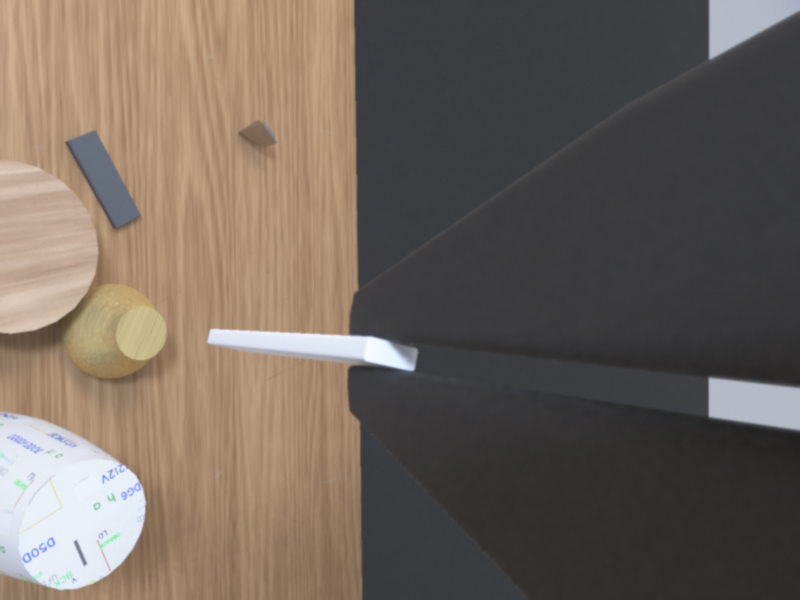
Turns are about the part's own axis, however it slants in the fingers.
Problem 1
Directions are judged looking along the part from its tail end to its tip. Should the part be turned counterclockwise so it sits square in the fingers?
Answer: yes

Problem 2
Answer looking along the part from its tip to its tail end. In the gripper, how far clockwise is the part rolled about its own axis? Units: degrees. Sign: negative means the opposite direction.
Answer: -12

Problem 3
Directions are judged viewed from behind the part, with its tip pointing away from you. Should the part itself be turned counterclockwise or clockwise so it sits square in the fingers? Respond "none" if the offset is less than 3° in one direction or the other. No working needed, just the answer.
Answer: counterclockwise

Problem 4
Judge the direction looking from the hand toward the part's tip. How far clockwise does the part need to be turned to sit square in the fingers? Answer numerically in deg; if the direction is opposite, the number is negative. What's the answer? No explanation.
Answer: -12
